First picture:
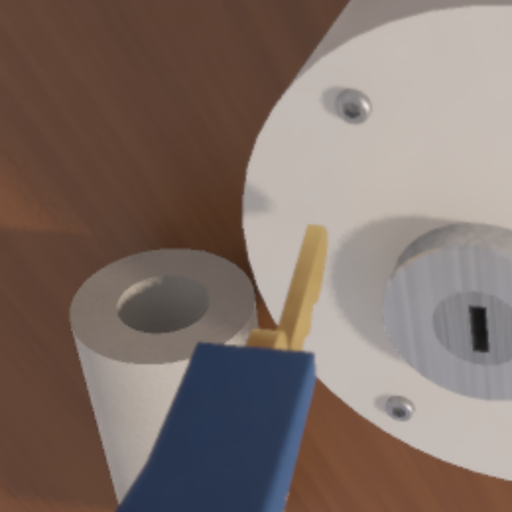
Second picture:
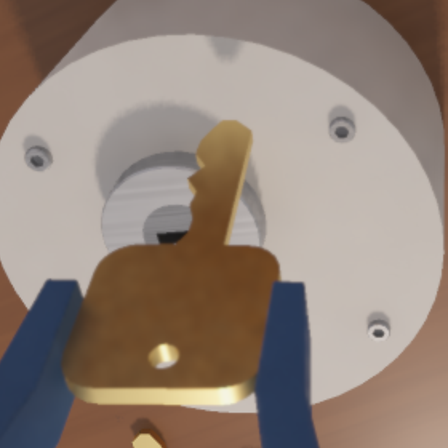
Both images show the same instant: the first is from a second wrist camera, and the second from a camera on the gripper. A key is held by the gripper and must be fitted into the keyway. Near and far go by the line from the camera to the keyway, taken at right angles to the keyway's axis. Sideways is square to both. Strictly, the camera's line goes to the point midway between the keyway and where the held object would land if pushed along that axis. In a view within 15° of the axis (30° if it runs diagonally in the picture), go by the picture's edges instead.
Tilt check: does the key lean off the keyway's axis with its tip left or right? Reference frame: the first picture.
left

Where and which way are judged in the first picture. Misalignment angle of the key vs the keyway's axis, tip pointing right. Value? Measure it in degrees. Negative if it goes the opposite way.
-9

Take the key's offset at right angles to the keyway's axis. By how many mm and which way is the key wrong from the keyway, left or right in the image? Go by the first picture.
27.4 mm left

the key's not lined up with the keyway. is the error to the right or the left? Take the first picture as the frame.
to the left

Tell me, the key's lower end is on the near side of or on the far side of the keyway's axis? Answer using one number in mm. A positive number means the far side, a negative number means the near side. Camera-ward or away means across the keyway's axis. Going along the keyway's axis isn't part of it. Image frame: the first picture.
-4.3

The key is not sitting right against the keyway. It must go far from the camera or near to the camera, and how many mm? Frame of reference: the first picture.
Far from the camera, by 4.3 mm.

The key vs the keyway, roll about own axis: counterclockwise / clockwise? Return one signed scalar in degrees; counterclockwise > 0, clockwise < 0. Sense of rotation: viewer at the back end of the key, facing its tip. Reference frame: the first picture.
-7

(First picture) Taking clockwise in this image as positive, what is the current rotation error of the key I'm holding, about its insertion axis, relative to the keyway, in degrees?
+7°
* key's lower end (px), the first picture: (320, 237)
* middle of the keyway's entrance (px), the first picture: (479, 329)
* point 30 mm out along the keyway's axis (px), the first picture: (428, 473)
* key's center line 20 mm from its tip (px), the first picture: (295, 325)
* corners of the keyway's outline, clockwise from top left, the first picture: (468, 305), (486, 306), (489, 352), (472, 351)
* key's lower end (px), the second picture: (230, 125)
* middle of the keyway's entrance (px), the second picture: (181, 236)
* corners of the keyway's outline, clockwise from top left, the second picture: (156, 233), (202, 229), (206, 240), (159, 244)
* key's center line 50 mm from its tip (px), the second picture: (173, 335)
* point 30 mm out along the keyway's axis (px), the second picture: (137, 334)
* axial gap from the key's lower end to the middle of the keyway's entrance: 0.4 mm
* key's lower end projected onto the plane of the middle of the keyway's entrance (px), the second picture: (230, 124)
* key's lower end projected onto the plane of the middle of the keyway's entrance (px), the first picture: (320, 235)
